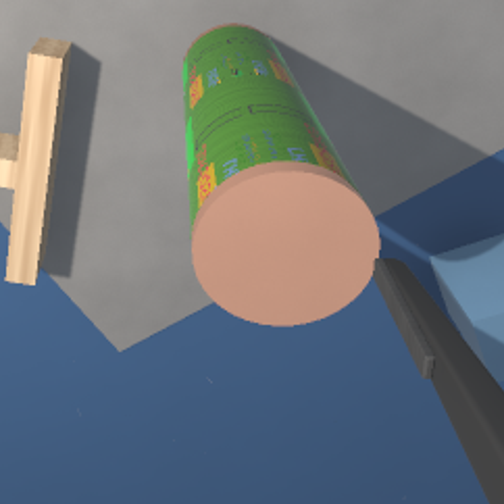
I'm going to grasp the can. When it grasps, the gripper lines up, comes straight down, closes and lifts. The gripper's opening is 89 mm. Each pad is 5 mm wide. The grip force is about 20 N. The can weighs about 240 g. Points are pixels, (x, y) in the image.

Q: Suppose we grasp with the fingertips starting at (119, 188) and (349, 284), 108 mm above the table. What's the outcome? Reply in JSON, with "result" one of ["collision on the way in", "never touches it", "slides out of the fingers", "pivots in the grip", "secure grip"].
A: {"result": "slides out of the fingers"}
